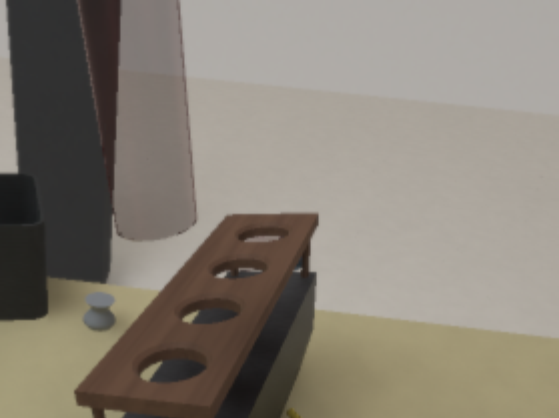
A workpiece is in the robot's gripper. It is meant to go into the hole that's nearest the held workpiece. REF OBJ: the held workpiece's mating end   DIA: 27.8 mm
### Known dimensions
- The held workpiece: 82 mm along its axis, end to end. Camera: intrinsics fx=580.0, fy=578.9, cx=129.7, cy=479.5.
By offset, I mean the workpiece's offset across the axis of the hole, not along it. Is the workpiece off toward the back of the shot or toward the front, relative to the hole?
Toward the front

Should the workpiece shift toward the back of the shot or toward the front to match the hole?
Toward the back

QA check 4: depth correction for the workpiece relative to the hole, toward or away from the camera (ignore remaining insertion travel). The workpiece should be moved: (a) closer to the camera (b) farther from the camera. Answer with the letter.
b
